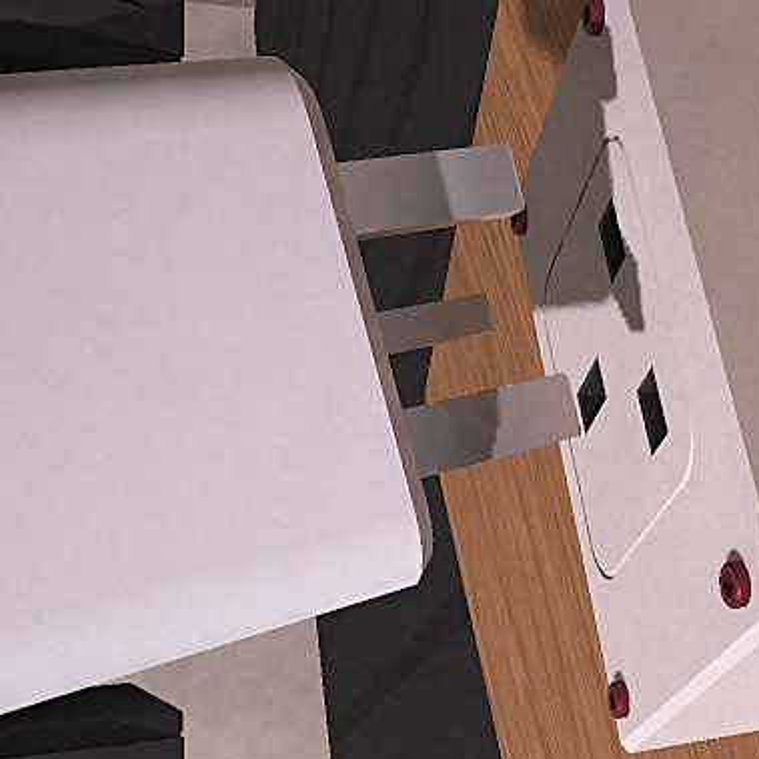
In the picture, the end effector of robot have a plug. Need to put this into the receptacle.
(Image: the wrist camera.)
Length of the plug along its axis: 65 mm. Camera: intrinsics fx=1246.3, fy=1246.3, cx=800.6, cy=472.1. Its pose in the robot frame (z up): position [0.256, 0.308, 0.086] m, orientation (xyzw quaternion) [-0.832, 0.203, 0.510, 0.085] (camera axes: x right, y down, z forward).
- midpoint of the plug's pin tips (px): (504, 306)
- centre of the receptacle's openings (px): (608, 365)
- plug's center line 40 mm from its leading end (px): (70, 391)
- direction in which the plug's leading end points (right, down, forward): [0.80, -0.25, 0.55]
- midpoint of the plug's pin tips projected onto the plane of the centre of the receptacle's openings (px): (640, 306)
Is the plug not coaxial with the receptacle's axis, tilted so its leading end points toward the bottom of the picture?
no
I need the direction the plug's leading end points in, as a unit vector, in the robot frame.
[-0.02, 0.22, -0.98]
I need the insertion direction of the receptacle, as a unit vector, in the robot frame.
[0.00, 0.00, -1.00]
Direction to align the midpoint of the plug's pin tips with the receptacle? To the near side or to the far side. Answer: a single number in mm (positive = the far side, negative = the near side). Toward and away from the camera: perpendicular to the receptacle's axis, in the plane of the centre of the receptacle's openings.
+11
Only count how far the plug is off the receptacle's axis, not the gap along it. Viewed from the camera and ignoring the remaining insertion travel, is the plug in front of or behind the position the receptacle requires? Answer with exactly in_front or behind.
in_front
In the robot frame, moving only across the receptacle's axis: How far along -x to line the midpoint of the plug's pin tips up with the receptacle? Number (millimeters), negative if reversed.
+13
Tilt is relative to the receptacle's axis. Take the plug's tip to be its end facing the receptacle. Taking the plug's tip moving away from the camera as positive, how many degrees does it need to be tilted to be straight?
-7.5°
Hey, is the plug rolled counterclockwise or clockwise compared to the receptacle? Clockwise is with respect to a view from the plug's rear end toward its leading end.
clockwise
